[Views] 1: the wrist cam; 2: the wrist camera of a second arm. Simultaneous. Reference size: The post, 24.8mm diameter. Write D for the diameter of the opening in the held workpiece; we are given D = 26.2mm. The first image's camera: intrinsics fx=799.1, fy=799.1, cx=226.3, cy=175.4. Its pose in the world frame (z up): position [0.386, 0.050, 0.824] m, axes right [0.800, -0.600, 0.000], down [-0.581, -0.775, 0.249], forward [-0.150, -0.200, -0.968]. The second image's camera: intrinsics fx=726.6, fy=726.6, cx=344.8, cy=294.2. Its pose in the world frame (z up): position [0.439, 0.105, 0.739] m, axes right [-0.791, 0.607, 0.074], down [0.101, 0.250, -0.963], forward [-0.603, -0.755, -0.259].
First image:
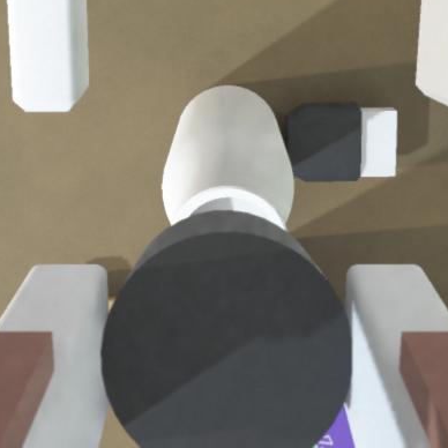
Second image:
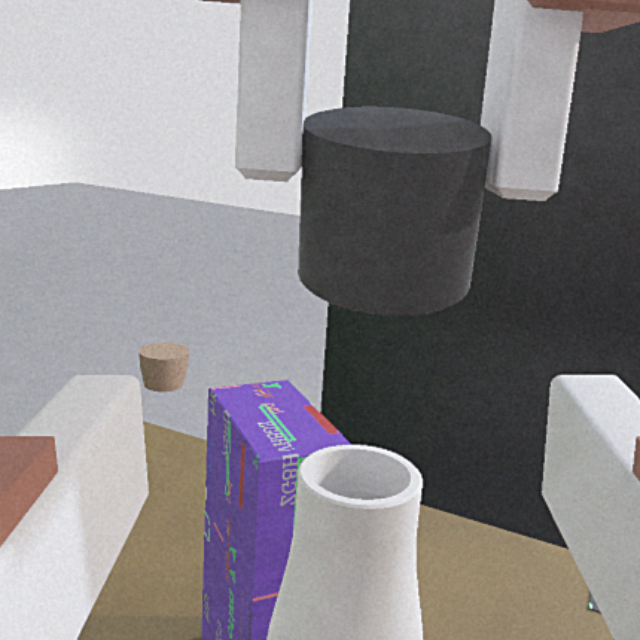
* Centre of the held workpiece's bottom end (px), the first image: (224, 308)
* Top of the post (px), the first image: (228, 244)
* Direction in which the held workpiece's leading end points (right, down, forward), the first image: [-0.02, -0.06, 1.00]
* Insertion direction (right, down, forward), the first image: [0.00, -0.25, 0.97]
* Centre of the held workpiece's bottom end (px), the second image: (383, 276)
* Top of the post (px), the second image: (360, 472)
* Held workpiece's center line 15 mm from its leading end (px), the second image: (390, 196)
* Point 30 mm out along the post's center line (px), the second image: (373, 330)
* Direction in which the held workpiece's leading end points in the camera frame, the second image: [-0.06, 0.89, 0.44]
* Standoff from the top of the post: 42 mm
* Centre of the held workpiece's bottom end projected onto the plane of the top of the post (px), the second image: (364, 483)
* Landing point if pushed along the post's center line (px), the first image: (225, 225)
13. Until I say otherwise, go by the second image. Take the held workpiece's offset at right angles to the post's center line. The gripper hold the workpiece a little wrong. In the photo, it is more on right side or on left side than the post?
Right side
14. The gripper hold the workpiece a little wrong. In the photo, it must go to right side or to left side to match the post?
Left side
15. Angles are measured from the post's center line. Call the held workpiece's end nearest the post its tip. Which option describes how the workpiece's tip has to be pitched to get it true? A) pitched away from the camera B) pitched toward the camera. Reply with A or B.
B
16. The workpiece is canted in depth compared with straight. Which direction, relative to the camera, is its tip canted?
Away from the camera
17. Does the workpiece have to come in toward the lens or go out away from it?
out
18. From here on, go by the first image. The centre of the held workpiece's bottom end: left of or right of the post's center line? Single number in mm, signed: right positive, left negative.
-1
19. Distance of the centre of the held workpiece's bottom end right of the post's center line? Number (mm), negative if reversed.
-1
